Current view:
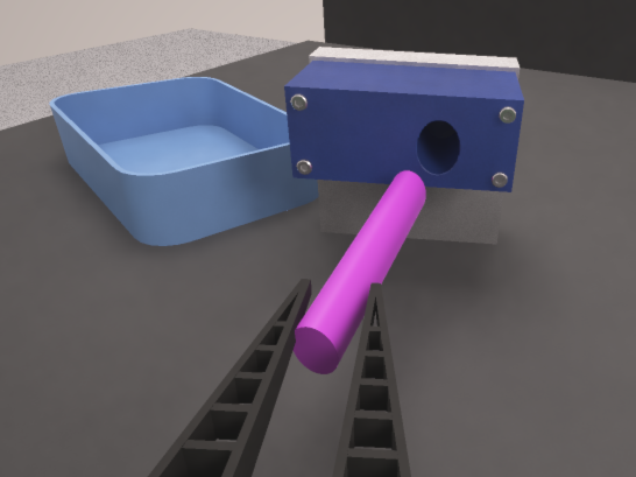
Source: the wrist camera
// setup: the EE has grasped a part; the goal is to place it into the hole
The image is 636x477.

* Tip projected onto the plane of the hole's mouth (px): (410, 183)
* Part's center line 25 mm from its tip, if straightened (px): (402, 223)
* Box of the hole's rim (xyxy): [416, 121, 459, 174]
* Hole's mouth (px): (438, 148)

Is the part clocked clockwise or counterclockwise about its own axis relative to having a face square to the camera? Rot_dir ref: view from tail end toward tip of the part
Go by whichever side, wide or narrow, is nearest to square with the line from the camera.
Counterclockwise
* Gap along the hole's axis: 8.4 mm
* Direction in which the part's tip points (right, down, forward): [0.29, -0.60, 0.75]

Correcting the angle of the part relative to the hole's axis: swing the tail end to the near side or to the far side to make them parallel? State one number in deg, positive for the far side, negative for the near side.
-9

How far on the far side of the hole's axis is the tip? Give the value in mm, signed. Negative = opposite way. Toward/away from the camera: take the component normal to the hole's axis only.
16.5

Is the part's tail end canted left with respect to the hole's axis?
Yes

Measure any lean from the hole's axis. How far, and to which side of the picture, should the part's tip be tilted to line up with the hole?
11° to the left
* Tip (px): (408, 192)
